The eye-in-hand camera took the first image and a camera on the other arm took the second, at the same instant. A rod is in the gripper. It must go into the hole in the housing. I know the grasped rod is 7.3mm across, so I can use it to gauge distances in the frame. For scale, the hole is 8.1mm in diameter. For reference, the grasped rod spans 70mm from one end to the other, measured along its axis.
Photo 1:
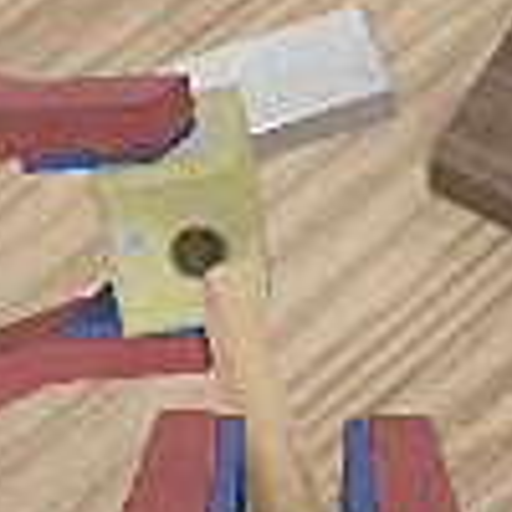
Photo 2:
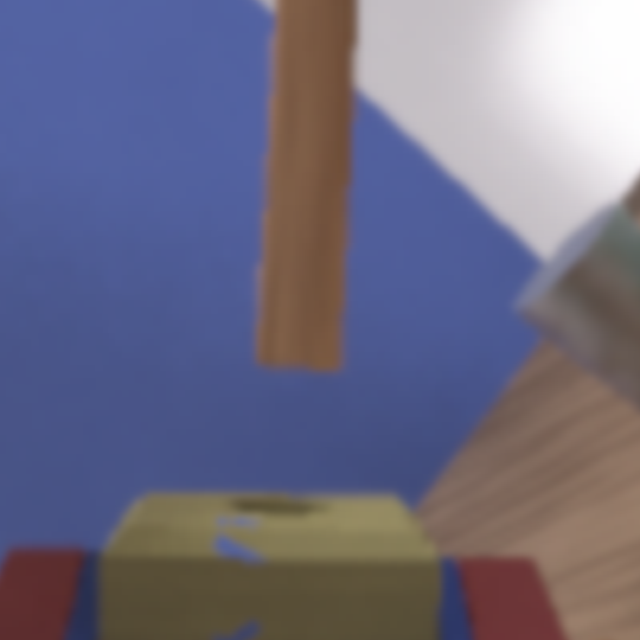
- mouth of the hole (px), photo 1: [198, 254]
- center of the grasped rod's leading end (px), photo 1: [225, 288]
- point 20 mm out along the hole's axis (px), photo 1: [194, 311]
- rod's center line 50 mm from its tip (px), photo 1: [281, 492]
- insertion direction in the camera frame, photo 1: [0.02, -0.38, 0.92]
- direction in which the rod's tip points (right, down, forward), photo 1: [-0.10, -0.40, 0.91]
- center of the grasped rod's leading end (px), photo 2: [297, 366]
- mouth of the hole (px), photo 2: [281, 505]
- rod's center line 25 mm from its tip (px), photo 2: [313, 77]
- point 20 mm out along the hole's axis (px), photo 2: [285, 263]
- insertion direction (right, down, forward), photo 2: [-0.01, 1.00, 0.08]
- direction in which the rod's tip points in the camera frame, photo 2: [-0.06, 1.00, -0.03]
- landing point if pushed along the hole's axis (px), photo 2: [295, 499]
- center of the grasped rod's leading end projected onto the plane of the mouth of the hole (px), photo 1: [225, 257]
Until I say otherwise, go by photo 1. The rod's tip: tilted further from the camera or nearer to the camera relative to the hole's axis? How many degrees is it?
nearer, 1°
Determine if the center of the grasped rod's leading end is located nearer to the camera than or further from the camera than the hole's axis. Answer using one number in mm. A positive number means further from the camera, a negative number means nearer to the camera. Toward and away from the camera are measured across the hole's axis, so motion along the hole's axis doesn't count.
0.3
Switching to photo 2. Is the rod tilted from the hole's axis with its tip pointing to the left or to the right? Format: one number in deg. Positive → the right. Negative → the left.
-2
